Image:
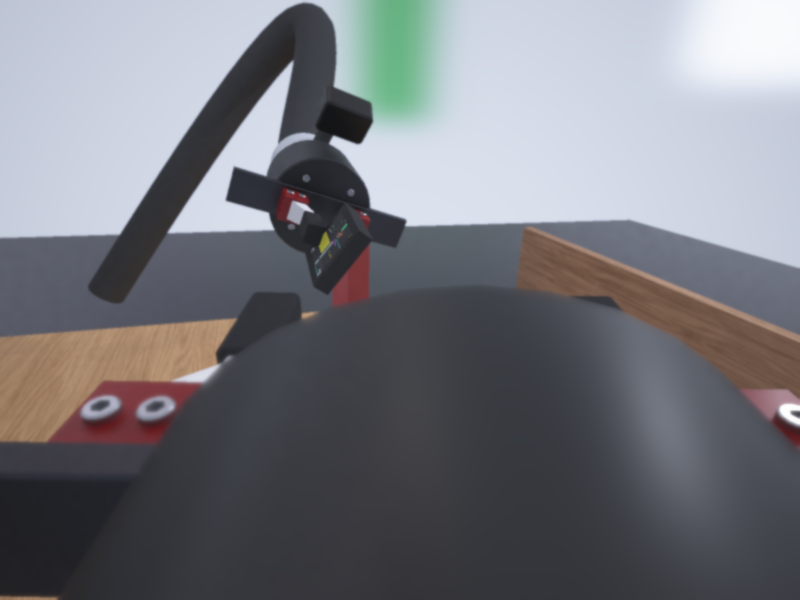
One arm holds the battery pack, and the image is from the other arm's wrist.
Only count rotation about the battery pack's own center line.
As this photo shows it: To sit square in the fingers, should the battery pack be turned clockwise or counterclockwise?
Counterclockwise
